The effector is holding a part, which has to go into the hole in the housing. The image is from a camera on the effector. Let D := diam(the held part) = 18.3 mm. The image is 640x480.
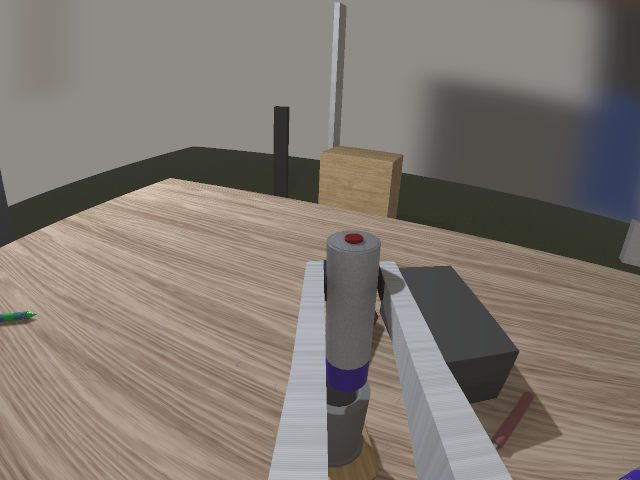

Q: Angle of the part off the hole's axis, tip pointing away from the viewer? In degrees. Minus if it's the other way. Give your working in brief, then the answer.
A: If it were straight, the part would be seen about 43° from end-on
It's seen about 44° from end-on
Its upper end leans 44 - 43 = 1° away from the viewer, so its tip points toward the viewer
Answer: -1
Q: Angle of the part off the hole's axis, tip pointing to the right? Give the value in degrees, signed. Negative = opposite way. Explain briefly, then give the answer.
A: Tip at (346, 376)
50 mm back along its center line: (352, 278)
If it were straight, that would be at (357, 279)
The difference has a component of 5.8 px to the left
At about 2.82 px/mm, that's 5.8 / 2.82 = 2.1 mm
Its upper end leans asin(2.1 / 50) = 2° that way, so its tip points to the right
Answer: +2
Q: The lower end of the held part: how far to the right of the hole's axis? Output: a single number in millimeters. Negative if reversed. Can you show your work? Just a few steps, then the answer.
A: Tip at (346, 376), hole at (338, 389)
Gap along the axis ≈ 12.0 mm
Pushed straight in, it lands at (344, 394)
Its miss has a component of 6.2 px to the right
Scale that way ≈ 2.19 px/mm
Offset = 6.2 / 2.19 = 2.8 mm
Answer: +2.8
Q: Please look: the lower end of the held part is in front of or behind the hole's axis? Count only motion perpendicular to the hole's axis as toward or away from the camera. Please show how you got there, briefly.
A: Tip at (346, 376), hole at (338, 389)
Gap along the axis ≈ 12.0 mm
Pushed straight in, it lands at (344, 394)
Its miss has a component of 4.2 px toward the viewer
Scale that way ≈ 1.61 px/mm
Offset = 4.2 / 1.61 = 2.6 mm
Answer: in front
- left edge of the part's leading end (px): (325, 375)
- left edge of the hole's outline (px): (318, 387)
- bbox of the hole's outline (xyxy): [317, 375, 358, 405]
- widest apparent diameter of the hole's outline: 41 px
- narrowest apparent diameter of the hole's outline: 30 px
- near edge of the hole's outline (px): (336, 405)
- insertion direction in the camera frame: [-0.04, 0.91, 0.42]
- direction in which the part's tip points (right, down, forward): [0.00, 0.91, 0.42]
